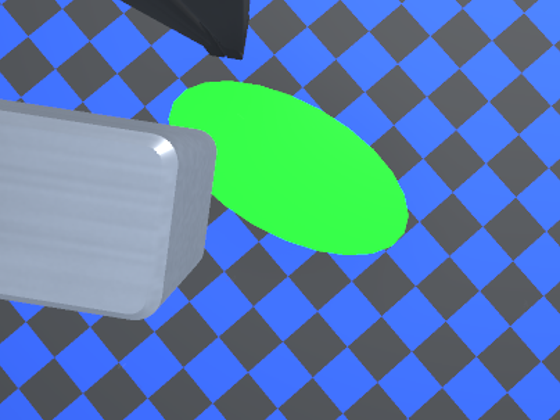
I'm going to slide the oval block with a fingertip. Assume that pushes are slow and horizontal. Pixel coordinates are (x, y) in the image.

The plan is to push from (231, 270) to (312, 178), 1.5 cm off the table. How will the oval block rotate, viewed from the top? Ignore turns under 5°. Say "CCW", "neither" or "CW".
CCW
